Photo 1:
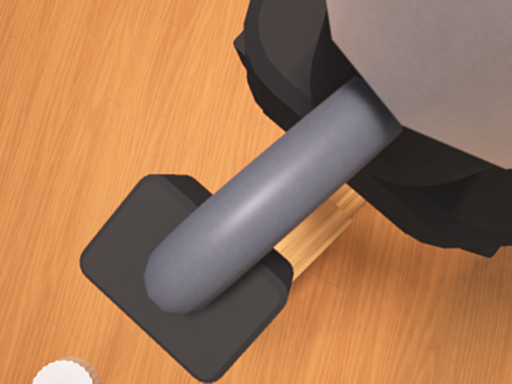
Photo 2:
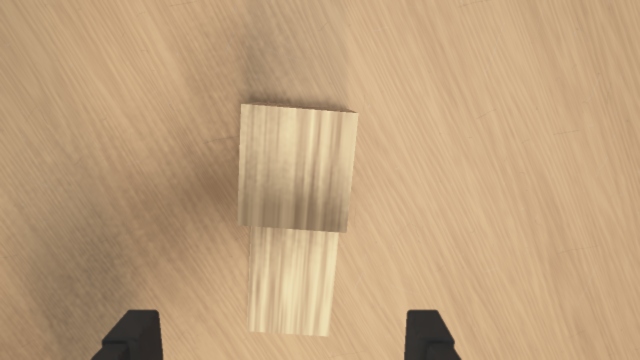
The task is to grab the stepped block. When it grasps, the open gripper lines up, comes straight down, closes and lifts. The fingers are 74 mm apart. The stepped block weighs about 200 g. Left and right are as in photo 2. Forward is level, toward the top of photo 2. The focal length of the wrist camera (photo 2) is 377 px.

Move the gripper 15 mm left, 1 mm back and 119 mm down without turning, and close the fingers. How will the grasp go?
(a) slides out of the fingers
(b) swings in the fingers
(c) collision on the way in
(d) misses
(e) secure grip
c

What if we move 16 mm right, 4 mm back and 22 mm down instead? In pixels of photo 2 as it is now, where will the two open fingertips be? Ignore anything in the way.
[231, 308] and [434, 307]

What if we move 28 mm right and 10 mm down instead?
[258, 317] and [481, 316]
